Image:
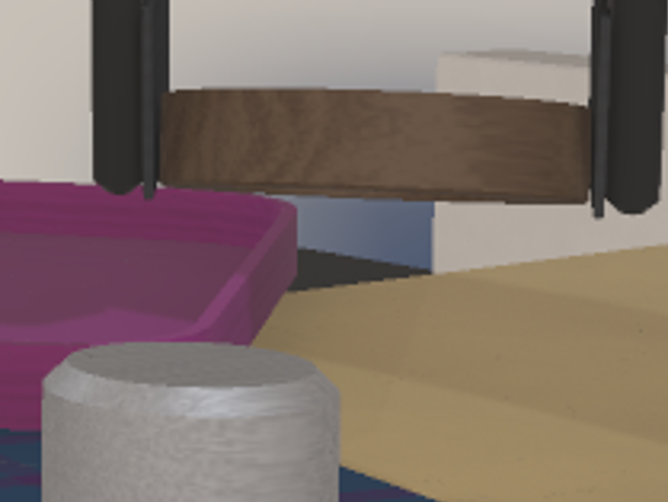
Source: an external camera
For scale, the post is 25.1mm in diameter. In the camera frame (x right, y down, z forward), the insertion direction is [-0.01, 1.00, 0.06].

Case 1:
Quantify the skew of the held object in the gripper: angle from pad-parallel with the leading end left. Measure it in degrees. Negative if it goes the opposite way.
0
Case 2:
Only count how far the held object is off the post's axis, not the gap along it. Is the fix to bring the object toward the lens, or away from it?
Toward the lens, 40.7 mm.
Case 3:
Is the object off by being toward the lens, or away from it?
Away from the lens, 40.7 mm.
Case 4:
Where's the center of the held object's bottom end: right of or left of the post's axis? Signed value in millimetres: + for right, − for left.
15.8
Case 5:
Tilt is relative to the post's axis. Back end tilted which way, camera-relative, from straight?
Away from the camera.
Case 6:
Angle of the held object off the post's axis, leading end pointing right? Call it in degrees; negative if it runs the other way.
-1
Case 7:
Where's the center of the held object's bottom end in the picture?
[371, 194]
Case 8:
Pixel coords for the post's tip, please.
[190, 363]
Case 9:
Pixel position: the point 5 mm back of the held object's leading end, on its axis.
[372, 142]
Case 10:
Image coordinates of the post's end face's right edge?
[316, 369]
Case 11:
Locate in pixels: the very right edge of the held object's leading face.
[589, 203]
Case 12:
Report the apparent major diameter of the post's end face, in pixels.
250
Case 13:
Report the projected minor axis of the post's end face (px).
46
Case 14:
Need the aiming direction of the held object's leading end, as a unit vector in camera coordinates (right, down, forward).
[-0.05, 0.99, -0.09]
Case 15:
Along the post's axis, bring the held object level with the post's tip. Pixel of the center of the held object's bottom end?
[369, 293]
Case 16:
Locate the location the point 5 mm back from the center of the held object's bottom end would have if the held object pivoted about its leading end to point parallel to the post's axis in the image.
[372, 143]
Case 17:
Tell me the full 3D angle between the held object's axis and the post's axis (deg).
9
